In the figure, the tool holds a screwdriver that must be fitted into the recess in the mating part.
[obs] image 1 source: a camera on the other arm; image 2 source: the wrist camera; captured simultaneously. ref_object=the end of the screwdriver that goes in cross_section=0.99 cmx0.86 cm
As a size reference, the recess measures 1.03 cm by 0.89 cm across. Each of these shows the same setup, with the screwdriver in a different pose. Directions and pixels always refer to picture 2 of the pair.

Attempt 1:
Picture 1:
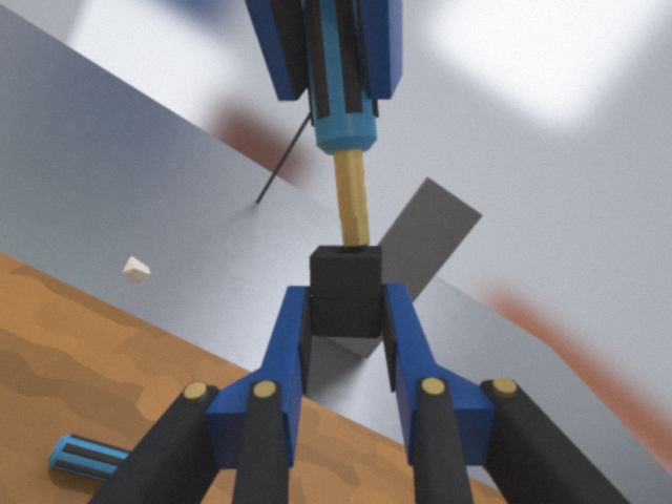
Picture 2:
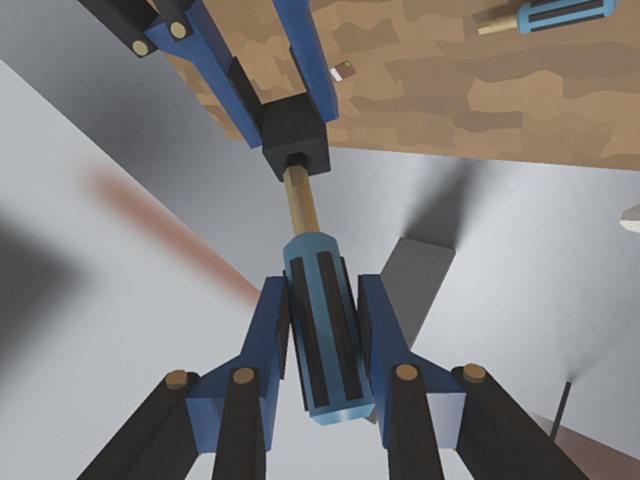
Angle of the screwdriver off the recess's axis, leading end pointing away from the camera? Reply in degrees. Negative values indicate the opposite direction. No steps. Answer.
-3
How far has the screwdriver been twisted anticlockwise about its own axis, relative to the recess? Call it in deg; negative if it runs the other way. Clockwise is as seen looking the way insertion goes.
-14
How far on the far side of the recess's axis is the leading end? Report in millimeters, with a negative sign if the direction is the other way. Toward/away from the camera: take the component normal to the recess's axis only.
4.7
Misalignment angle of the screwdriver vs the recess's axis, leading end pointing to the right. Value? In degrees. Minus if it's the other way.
-7
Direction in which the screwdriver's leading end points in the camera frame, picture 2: [-0.19, -0.88, 0.43]

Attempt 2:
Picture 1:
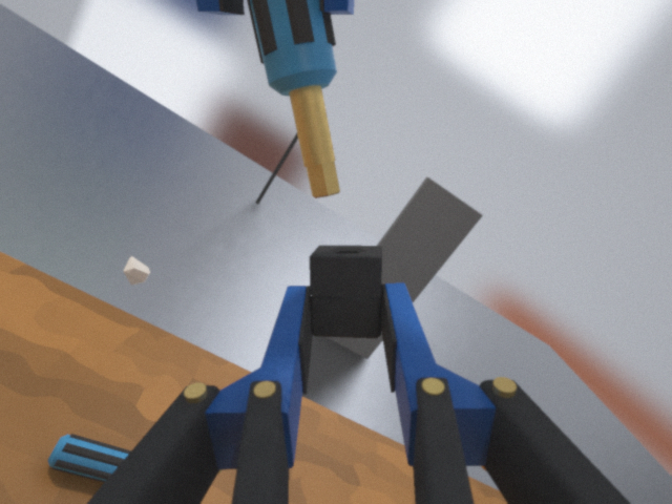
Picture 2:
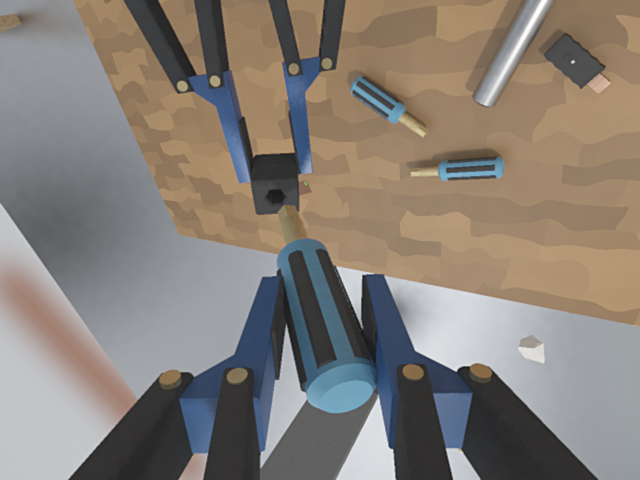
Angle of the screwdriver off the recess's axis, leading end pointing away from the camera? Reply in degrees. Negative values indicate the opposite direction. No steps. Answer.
6
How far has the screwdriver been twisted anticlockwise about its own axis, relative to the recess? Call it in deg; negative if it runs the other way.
-15
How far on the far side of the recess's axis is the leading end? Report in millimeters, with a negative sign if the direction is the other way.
-5.0
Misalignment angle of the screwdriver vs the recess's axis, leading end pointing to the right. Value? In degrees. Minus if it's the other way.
-10
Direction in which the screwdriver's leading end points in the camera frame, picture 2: [-0.23, -0.58, 0.78]

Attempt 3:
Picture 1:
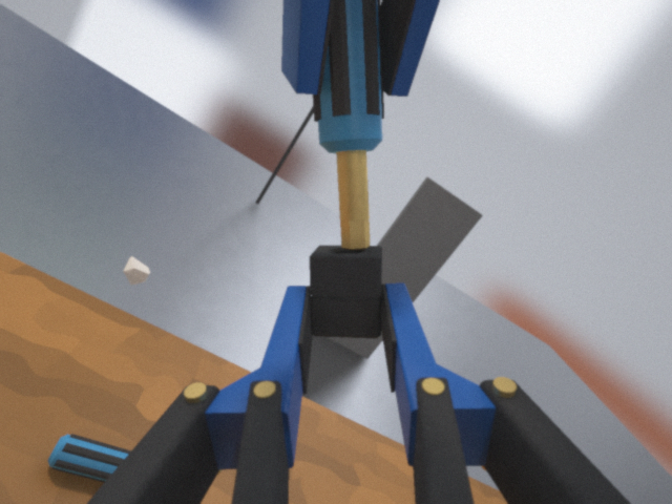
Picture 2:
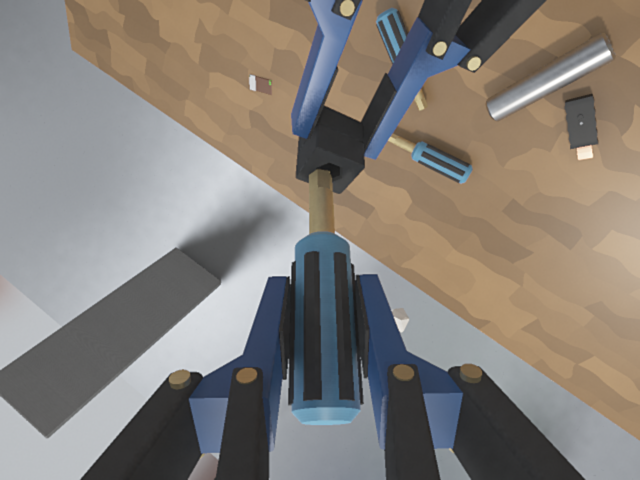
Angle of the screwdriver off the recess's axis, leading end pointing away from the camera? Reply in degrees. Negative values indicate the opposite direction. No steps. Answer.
-2
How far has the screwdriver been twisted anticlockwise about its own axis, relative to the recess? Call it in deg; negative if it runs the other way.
13
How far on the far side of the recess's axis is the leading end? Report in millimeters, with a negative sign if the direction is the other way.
1.4
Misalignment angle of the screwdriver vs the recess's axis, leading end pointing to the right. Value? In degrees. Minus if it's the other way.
-3
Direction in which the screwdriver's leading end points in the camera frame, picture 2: [-0.02, -0.86, 0.51]
